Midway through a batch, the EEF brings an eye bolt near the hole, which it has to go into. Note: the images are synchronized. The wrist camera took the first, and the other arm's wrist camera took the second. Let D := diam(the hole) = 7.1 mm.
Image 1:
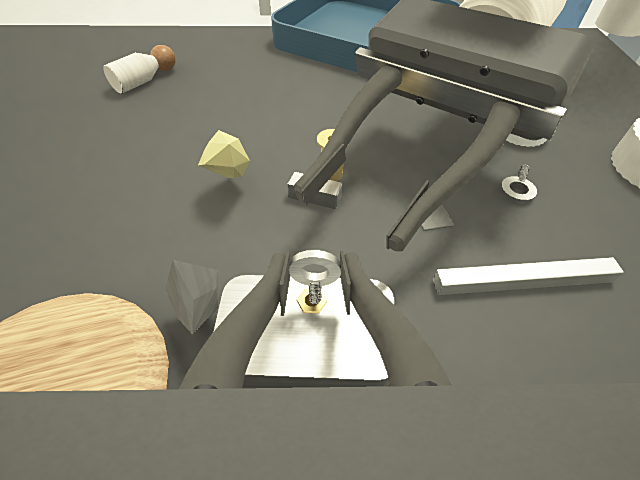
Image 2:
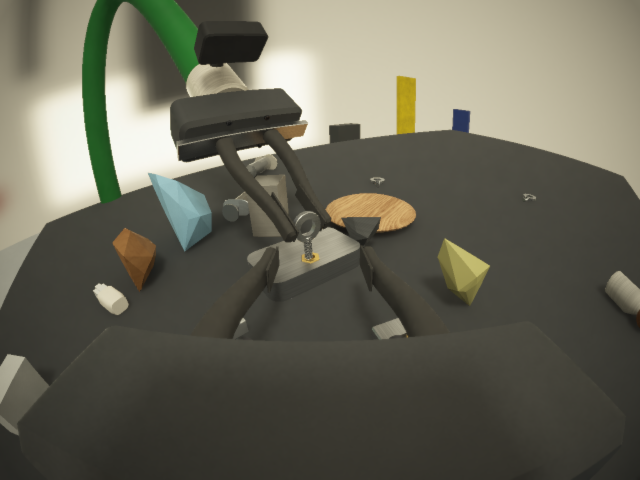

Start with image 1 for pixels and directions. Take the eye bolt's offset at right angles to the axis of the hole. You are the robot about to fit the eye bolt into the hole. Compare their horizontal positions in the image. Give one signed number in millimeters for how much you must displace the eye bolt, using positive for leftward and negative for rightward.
+2 mm
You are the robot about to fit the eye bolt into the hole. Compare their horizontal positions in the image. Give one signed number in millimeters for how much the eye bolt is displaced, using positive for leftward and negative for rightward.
-2 mm
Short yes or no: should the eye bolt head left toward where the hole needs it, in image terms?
Yes
